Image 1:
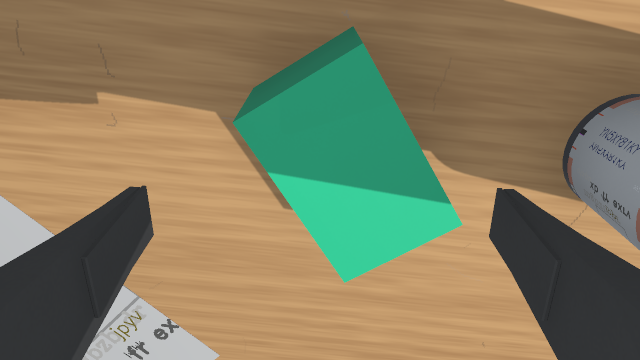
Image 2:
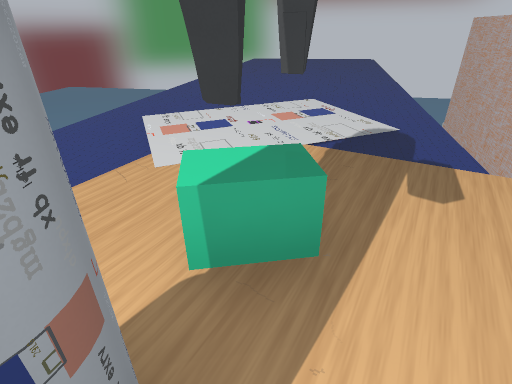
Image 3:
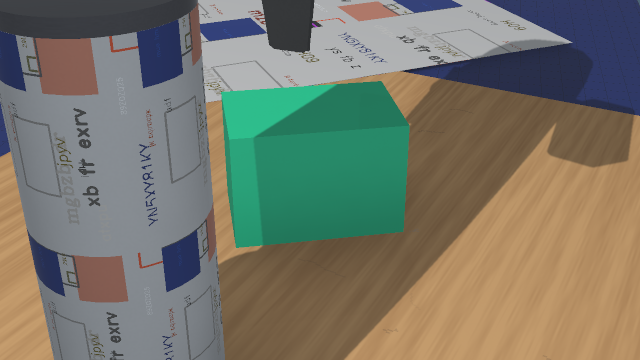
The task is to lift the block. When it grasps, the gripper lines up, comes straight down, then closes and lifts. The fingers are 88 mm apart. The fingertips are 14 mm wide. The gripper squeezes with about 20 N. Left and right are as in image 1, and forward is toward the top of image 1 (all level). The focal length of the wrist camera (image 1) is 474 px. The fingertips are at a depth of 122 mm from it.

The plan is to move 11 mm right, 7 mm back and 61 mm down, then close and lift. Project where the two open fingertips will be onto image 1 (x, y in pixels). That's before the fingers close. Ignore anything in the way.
(234, 153) and (465, 154)

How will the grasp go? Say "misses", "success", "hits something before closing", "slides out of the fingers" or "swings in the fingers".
success

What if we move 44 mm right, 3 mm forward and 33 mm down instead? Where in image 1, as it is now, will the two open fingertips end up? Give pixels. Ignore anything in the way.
(321, 155) and (597, 157)

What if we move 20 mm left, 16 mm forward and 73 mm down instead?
(156, 86) and (385, 87)

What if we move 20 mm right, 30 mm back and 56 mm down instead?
(260, 212) and (485, 213)

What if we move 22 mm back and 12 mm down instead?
(174, 258) and (468, 259)
